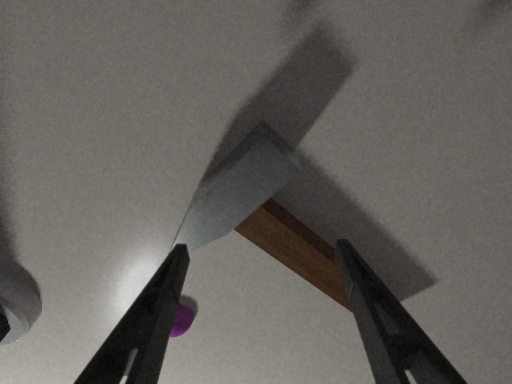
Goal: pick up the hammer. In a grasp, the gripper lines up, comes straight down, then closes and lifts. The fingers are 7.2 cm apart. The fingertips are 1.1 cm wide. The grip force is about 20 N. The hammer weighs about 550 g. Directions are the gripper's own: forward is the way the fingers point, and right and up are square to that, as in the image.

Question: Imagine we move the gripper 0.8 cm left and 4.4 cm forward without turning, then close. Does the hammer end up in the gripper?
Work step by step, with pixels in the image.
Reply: Open fingertips: [190, 201] and [304, 198]
Their height above the table: 1.1 cm
Way in: a finger hits the hammer at [186, 224].
Answer: No
